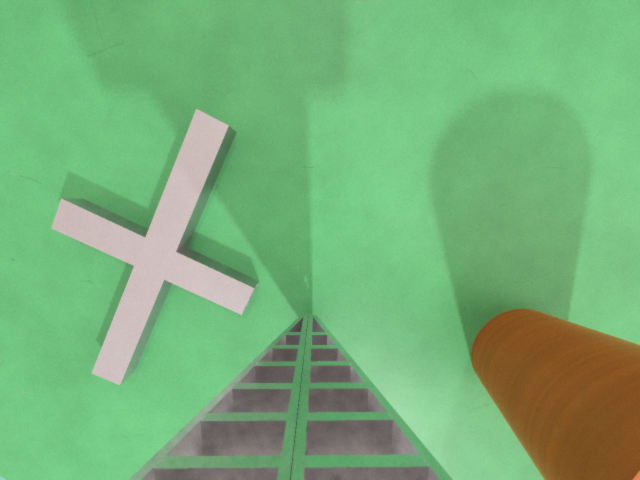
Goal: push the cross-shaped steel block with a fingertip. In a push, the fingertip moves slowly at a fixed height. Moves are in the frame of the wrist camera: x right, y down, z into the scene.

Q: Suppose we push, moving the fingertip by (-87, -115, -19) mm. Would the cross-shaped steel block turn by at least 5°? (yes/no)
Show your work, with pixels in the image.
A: The push goes from (308, 324) to (135, 111).
In the image, it goes mostly up.
The center of mass is at (161, 256).
The push's line passes right of the center of mass.
Pushing up, right of the center of mass, turns it counterclockwise.
Answer: yes

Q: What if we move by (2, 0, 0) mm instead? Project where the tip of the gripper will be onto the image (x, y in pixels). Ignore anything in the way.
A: (312, 324)

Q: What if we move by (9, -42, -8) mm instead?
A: (324, 254)

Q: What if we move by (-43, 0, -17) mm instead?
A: (222, 336)
